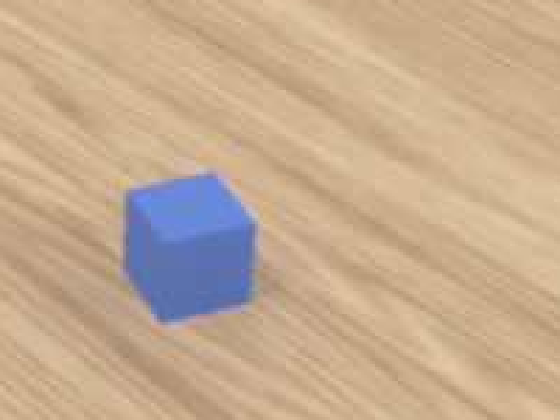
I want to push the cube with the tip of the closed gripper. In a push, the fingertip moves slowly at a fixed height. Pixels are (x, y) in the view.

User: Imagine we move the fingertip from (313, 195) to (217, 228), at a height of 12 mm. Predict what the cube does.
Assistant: It slides along with almost no turn.
